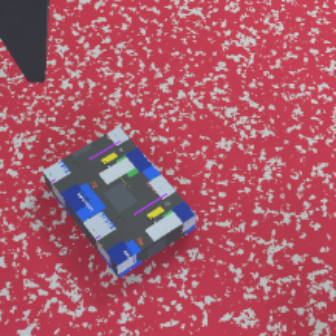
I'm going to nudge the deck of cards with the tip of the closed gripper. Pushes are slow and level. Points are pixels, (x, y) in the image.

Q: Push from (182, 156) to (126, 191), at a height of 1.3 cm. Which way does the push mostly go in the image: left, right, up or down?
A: left

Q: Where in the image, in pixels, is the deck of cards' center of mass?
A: (118, 199)

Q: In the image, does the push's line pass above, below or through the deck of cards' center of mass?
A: Through it

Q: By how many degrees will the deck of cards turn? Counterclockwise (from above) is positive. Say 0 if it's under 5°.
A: 0
